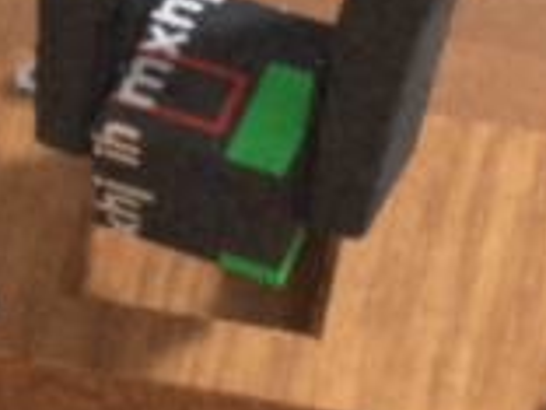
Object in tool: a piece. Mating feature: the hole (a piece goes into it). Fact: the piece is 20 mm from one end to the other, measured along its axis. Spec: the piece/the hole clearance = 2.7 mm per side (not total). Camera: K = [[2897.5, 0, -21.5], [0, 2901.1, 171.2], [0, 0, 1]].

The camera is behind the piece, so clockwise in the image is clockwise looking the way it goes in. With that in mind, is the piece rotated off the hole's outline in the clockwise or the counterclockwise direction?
It's rotated off in the clockwise direction.

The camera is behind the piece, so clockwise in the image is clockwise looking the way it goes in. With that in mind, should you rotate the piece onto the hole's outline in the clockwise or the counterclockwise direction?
Rotate it in the counterclockwise direction.

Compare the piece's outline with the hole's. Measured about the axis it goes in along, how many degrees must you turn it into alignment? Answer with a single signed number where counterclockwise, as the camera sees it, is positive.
+10 degrees

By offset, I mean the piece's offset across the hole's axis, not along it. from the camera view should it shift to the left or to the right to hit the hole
to the left

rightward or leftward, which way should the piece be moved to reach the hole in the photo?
leftward

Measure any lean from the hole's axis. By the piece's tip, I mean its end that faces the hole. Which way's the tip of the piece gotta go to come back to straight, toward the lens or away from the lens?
Toward

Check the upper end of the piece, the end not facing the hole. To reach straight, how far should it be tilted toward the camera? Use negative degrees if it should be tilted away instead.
-5°
